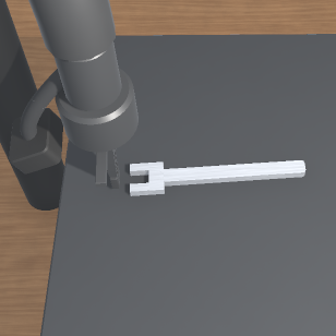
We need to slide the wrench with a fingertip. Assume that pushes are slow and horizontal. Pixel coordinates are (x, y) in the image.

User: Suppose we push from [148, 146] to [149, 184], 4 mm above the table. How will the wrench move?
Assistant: It slides, and turns counterclockwise by about 15° (seen from above).
